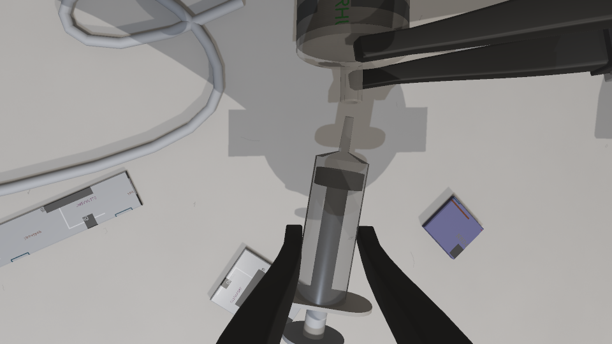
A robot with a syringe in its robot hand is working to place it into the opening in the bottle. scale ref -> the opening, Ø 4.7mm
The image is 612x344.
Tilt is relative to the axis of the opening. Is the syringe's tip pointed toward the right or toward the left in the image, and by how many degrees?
Toward the right, 8.7°
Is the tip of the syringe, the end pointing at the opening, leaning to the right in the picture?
Yes
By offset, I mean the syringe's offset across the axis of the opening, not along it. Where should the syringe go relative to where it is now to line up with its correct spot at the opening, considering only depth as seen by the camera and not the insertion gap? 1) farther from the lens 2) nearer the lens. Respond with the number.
2
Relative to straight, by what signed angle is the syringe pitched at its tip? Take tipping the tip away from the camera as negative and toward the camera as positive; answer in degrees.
+5.9°
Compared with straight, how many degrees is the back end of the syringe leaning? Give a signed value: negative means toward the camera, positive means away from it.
+5.9°
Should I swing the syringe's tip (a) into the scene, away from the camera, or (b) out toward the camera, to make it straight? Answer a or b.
a
